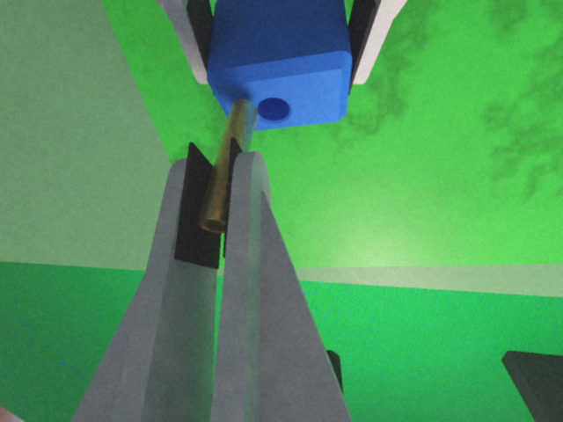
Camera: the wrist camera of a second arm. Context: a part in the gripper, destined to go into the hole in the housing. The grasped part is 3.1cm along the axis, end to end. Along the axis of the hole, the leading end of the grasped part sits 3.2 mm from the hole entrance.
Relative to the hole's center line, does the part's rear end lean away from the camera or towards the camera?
towards
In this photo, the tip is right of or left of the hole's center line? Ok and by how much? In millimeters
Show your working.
Tip at [244, 110], hole at [273, 111]
Gap along the axis ≈ 3.2 mm
Pushed straight in, it lands at [244, 100]
Its miss has a component of 28.8 px left
Scale that way ≈ 3.92 px/mm
Offset = 28.8 / 3.92 = 7.3 mm
So: 7.3 mm left
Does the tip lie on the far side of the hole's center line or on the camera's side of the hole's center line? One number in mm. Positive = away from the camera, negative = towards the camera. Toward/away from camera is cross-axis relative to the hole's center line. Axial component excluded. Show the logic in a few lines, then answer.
Tip at [244, 110], hole at [273, 111]
Gap along the axis ≈ 3.2 mm
Pushed straight in, it lands at [244, 100]
Its miss has a component of 9.6 px towards the camera
Scale that way ≈ 2.8 px/mm
Offset = 9.6 / 2.8 = 3.4 mm
So: -3.4
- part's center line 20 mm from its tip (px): [227, 177]
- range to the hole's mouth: 7.1 cm
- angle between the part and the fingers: 11°
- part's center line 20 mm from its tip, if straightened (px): [240, 185]
